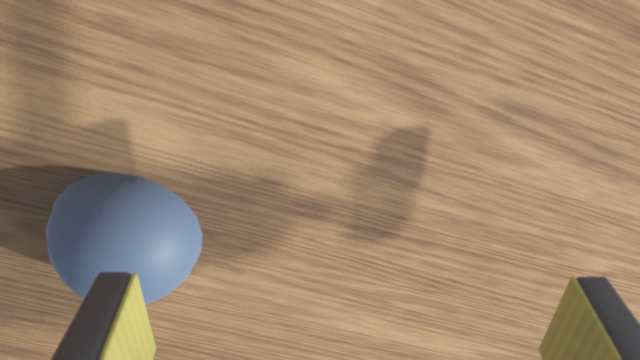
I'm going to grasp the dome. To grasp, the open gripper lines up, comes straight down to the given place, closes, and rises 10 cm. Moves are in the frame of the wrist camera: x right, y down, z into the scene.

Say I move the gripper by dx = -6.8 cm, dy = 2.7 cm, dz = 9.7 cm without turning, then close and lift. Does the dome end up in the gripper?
No
